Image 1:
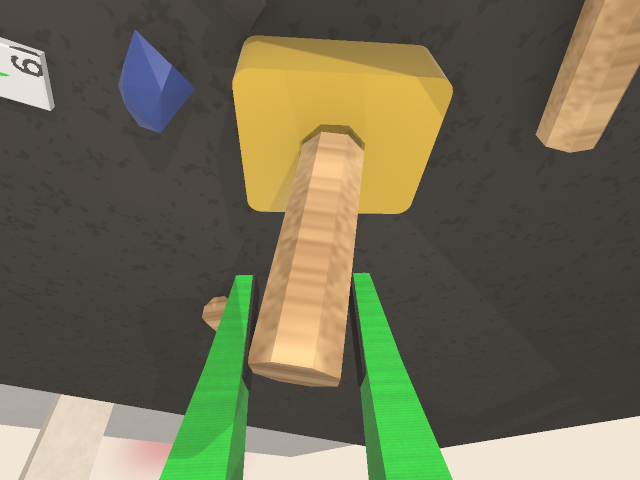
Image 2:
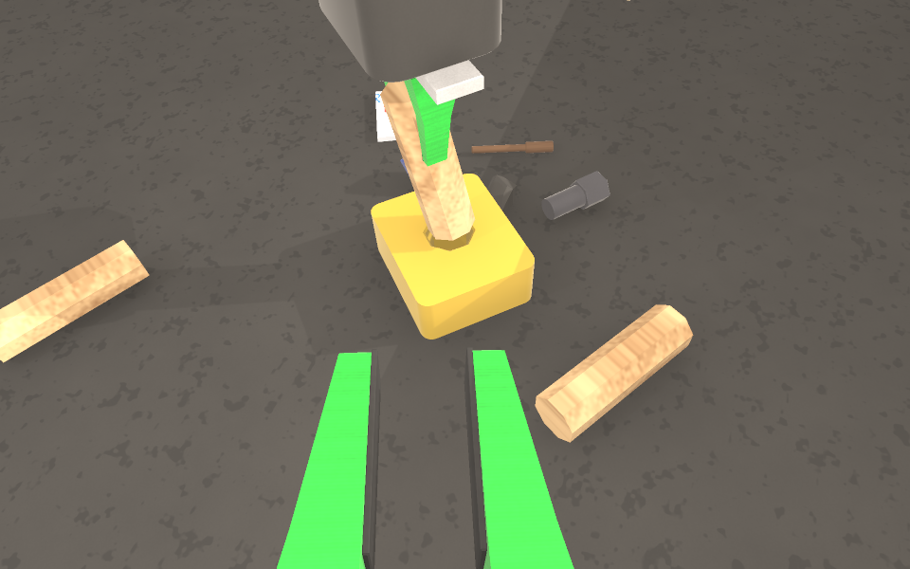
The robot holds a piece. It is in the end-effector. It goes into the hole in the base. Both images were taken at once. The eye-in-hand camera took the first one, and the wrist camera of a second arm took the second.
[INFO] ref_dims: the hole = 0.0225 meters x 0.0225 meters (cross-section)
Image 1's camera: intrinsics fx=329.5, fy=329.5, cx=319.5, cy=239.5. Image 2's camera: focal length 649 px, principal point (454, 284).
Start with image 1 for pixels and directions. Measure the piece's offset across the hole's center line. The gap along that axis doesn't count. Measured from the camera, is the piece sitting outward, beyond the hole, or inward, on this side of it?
Inward
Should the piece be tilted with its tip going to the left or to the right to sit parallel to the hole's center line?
left
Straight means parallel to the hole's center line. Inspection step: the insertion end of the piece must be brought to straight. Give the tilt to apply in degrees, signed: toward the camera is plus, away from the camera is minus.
-6°
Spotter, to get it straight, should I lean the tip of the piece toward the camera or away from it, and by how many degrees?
Away from the camera, 6°
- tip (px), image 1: (332, 157)
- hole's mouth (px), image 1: (331, 154)
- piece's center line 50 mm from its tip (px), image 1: (311, 277)
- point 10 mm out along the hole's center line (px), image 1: (333, 170)
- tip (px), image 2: (451, 224)
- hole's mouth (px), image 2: (449, 231)
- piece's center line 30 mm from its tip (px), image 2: (436, 176)
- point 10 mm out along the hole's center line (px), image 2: (448, 217)
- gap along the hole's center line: 4 mm
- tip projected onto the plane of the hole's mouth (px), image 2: (451, 230)
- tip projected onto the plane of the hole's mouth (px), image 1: (331, 150)
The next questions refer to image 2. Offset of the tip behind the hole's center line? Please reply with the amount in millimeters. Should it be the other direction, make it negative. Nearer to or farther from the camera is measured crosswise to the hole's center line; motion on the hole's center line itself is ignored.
+1
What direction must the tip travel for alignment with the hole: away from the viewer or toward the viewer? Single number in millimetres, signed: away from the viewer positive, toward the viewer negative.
-1
